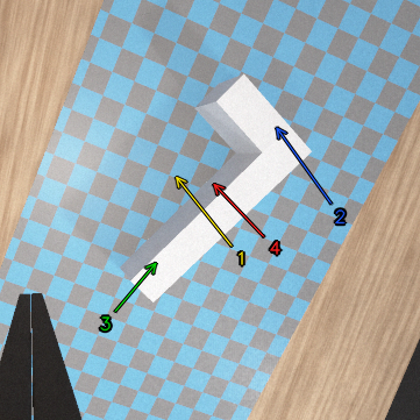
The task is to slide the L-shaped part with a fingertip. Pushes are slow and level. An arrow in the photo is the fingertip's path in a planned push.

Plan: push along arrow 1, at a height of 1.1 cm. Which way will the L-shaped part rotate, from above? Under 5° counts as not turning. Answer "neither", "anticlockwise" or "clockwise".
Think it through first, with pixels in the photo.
The push goes from [231, 246] to [176, 177].
In the photo, it goes mostly up.
The center of mass is at [215, 191].
The push's line passes left of the center of mass.
Pushing up, left of the center of mass, turns it clockwise.
Answer: clockwise
